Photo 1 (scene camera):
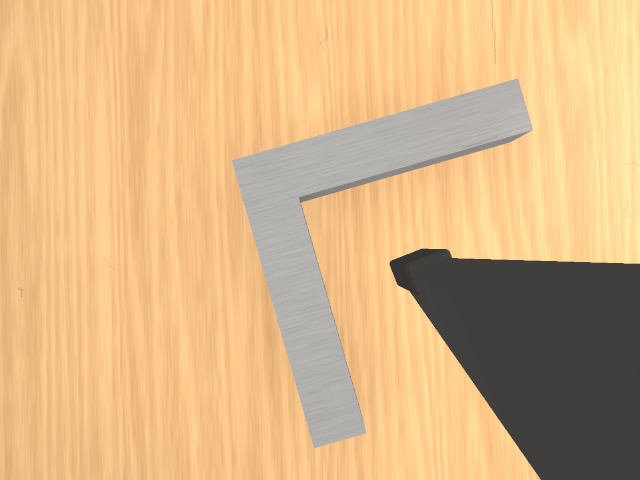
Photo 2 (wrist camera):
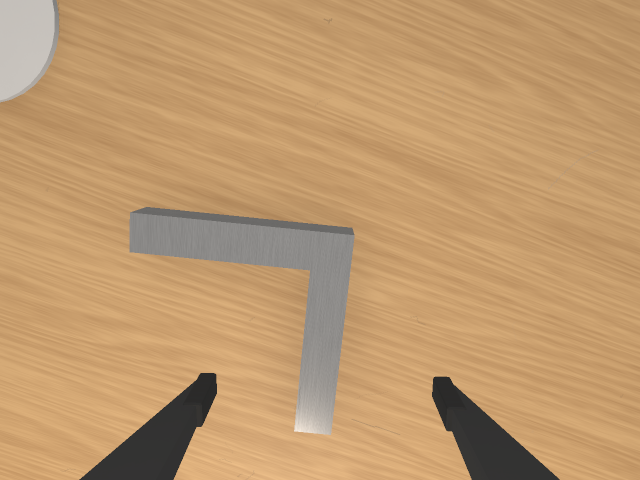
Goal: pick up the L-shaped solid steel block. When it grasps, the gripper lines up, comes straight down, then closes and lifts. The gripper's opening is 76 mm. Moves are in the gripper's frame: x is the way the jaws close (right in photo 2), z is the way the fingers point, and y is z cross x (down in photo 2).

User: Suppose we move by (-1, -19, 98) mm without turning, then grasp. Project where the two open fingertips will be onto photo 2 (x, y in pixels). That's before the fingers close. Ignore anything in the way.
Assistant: (256, 261) and (392, 263)

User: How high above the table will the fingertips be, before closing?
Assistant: 11 mm

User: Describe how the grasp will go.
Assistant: A finger hits the L-shaped solid steel block on the way in.

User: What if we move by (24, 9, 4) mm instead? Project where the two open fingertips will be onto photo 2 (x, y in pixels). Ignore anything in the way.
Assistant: (285, 399) and (493, 403)

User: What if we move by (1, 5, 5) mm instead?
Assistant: (223, 387) and (431, 390)
